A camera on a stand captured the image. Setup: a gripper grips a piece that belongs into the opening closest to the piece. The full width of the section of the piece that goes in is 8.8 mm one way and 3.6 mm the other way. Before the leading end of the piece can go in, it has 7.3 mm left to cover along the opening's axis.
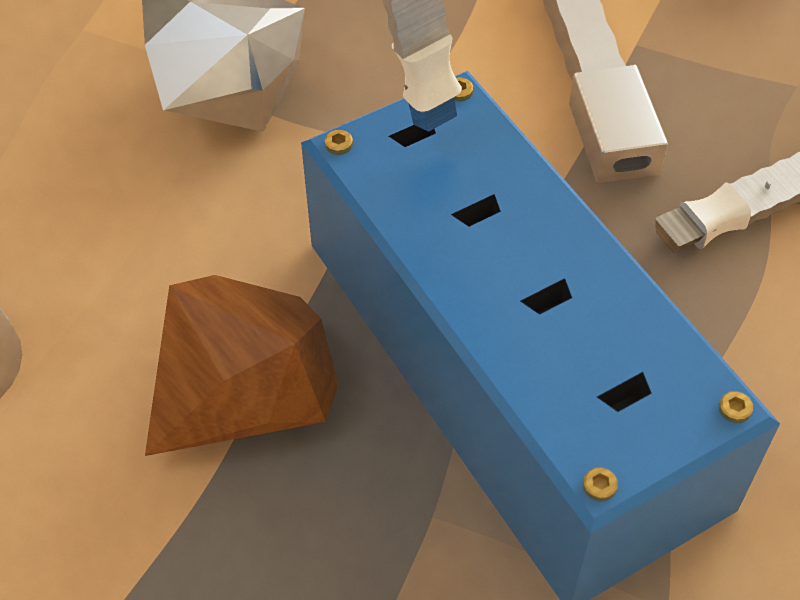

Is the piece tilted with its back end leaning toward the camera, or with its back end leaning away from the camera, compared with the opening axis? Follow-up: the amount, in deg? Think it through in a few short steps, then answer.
If it were straight, the piece would be seen about 44° from end-on
It's seen about 49° from end-on
Its back end leans 49 - 44 = 5° away from the camera, so its tip points toward the camera
Answer: Away, 5°
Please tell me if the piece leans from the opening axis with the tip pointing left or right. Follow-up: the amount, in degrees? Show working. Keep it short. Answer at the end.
Tip at (437, 119)
20 mm back along its center line: (420, 34)
If it were straight, that would be at (440, 40)
The difference has a component of 19.9 px left
At about 5.67 px/mm, that's 19.9 / 5.67 = 3.5 mm
Its back end leans asin(3.5 / 20) = 10° that way, so its tip points right
Answer: Right, 10°
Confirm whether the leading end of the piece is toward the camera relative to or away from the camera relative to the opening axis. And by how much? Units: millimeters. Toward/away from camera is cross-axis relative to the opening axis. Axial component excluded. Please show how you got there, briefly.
Tip at (437, 119), opening at (414, 133)
Gap along the axis ≈ 7.3 mm
Pushed straight in, it lands at (437, 145)
Its miss has a component of 11.9 px toward the camera
Scale that way ≈ 3.81 px/mm
Offset = 11.9 / 3.81 = 3.1 mm
Answer: Toward, 3.1 mm
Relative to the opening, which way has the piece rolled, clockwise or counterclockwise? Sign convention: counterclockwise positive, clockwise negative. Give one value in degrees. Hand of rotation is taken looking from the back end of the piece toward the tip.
1
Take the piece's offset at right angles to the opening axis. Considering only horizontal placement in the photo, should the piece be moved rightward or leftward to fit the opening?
It should be moved leftward.
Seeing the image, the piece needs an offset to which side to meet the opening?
The left
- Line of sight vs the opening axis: 43°
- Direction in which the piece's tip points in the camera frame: [0.18, 0.64, 0.75]
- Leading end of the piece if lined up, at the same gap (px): (415, 107)
